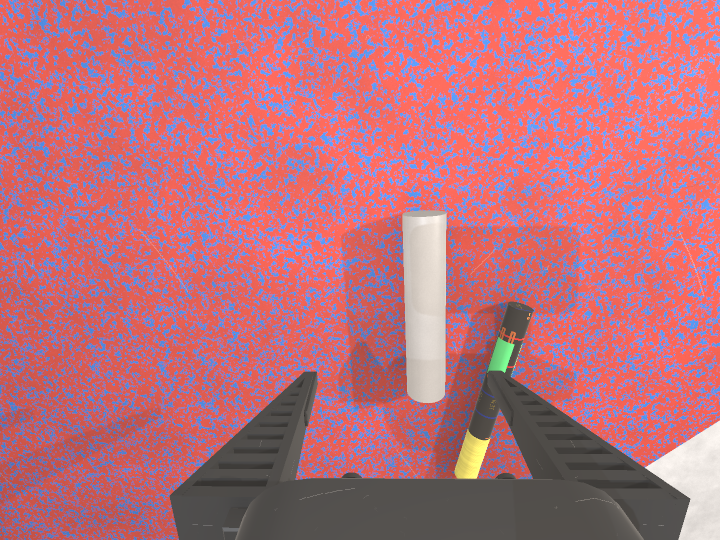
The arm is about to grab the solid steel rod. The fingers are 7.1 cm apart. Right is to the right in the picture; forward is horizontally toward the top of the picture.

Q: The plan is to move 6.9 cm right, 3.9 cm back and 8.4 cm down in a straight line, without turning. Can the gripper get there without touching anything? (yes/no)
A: no
